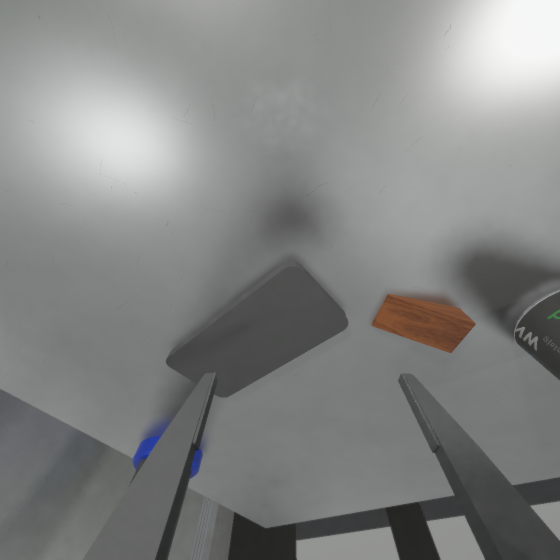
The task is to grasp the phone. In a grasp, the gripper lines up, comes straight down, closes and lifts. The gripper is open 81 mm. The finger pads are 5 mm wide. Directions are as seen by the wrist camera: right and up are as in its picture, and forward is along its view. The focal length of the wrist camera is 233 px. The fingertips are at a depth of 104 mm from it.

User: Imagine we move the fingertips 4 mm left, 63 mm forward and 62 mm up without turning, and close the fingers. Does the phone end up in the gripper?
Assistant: No.

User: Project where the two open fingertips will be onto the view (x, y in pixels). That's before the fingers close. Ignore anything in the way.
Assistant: [235, 253] and [348, 253]

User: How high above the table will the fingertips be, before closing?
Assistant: 7 mm
